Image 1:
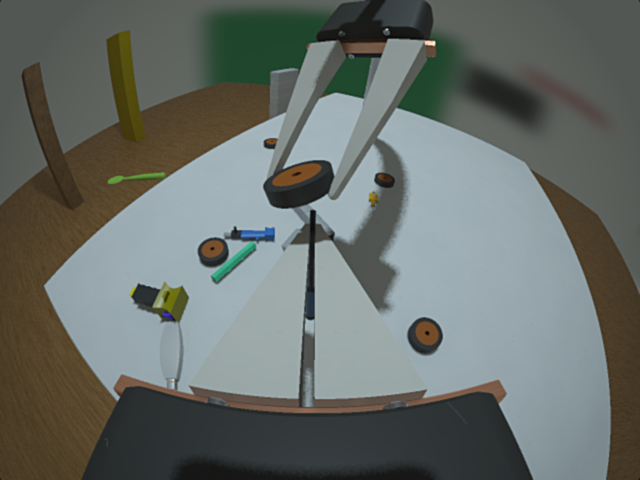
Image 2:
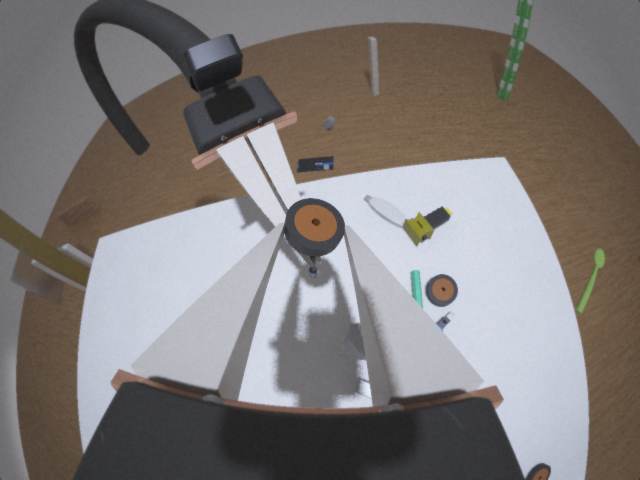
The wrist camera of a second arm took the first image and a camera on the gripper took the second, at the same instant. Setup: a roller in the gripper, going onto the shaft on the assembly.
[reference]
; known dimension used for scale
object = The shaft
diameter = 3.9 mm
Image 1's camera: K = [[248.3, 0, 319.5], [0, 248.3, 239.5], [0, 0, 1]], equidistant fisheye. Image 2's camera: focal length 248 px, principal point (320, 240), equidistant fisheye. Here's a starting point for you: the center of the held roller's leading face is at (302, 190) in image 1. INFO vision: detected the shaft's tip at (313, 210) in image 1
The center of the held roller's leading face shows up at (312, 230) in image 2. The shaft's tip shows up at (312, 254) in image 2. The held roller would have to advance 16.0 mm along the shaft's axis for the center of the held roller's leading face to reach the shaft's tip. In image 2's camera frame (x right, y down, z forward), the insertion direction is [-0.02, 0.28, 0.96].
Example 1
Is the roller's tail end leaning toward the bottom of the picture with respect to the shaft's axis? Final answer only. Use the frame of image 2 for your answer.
No

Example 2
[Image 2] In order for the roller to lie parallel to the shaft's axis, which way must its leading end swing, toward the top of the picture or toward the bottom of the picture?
Up

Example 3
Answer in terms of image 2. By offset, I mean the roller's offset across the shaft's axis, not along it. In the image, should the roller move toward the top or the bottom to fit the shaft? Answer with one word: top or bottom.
bottom

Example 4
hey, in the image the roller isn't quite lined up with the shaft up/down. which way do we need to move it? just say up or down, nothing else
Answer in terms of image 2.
down
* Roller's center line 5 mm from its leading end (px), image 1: (299, 182)
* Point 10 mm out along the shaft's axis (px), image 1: (313, 195)
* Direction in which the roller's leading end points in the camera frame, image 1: [0.27, 0.78, 0.56]
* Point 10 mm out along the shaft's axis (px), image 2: (312, 251)
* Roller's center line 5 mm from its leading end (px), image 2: (314, 226)
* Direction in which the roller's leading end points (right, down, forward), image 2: [-0.24, 0.49, 0.84]
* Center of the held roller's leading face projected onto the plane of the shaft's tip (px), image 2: (312, 238)
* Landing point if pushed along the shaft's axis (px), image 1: (302, 218)

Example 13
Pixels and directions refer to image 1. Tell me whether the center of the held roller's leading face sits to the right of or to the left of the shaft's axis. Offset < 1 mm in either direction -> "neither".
Left

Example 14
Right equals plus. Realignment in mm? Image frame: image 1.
6.1 mm
